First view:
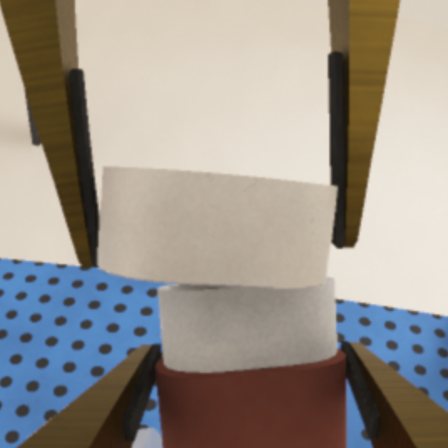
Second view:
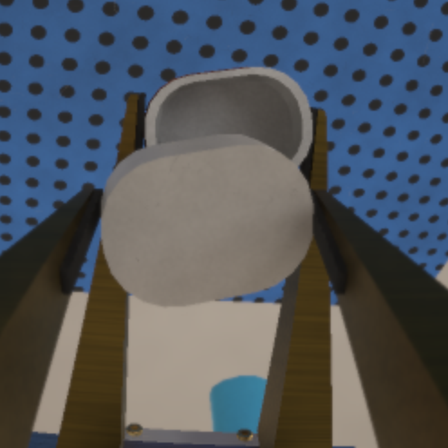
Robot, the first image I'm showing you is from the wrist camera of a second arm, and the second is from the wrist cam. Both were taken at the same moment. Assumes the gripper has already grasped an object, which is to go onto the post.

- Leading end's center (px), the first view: [212, 270]
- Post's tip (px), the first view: [246, 282]
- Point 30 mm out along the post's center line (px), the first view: [237, 122]
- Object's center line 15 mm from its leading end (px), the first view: [220, 176]
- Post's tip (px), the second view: [229, 128]
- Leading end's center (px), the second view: [197, 206]
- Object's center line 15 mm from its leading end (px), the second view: [210, 227]
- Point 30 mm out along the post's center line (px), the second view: [241, 126]
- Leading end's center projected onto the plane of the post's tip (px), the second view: [197, 204]
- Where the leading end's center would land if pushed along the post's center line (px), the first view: [213, 290]

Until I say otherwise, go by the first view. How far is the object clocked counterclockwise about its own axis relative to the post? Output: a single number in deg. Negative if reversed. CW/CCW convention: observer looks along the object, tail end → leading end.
1

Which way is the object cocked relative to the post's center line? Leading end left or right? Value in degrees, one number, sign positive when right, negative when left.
-8

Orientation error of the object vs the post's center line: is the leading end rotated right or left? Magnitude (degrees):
Left, 8 degrees

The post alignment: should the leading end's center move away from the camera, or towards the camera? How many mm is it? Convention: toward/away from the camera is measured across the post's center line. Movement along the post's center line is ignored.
Away, 15.0 mm

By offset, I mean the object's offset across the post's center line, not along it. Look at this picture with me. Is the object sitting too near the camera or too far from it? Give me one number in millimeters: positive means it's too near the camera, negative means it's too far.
+15.0 mm

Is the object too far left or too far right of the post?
left

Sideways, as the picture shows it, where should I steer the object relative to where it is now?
Further right

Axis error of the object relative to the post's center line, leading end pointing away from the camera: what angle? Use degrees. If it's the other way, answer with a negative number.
7

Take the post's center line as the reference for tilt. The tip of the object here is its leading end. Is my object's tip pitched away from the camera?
Yes.

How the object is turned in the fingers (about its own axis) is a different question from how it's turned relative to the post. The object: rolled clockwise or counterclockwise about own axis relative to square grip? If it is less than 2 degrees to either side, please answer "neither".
Counterclockwise
